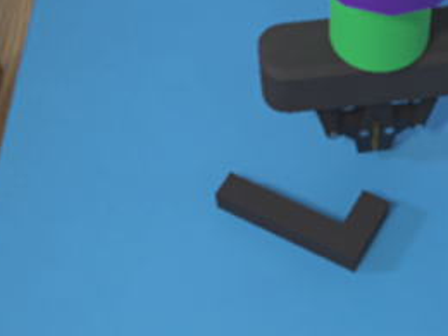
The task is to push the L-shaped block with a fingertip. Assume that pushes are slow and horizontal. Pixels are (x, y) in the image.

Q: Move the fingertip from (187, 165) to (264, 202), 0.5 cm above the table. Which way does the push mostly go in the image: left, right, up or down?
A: right

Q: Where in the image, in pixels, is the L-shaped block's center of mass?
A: (307, 221)

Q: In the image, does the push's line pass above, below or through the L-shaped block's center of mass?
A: Through it

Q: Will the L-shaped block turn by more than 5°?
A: No
